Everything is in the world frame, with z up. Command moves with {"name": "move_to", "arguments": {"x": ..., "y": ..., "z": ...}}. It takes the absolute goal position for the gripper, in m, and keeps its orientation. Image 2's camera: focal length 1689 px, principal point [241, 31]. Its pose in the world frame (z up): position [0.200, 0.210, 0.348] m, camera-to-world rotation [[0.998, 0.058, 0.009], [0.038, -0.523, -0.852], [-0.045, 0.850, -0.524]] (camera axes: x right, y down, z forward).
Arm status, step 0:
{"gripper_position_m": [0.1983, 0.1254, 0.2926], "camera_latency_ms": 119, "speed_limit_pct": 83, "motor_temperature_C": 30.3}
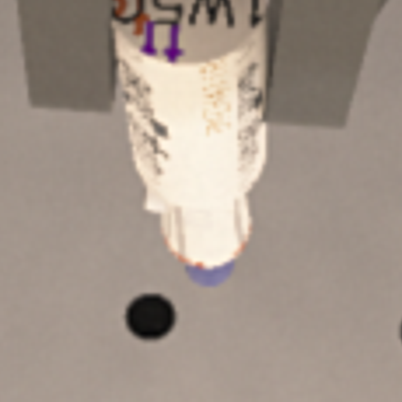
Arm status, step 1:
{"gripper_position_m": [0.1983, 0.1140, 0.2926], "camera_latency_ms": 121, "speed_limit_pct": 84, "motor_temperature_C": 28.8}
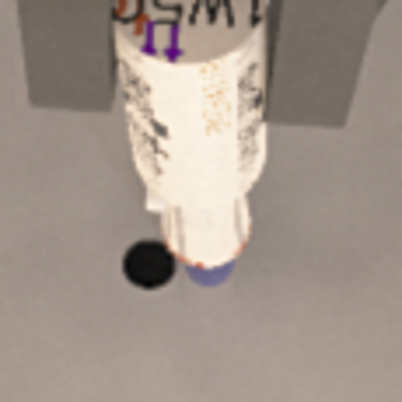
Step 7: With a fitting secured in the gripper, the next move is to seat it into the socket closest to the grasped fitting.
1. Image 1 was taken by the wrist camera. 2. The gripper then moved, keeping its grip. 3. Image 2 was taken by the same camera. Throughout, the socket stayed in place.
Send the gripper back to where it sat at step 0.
{"name": "move_to", "arguments": {"x": 0.1983, "y": 0.1254, "z": 0.2926}}

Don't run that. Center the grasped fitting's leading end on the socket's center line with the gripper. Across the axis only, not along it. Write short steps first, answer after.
Now at [0.1983, 0.1140, 0.2926]
Move by [-0.0049, 0.0000, 0.0000]
x: 0.1983 - 0.0049 = 0.1934
y: 0.1140 + 0.0000 = 0.1140
z: 0.2926 + 0.0000 = 0.2926
=> {"name": "move_to", "arguments": {"x": 0.1934, "y": 0.1140, "z": 0.2926}}

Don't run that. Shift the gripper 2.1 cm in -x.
{"name": "move_to", "arguments": {"x": 0.1773, "y": 0.1140, "z": 0.2926}}
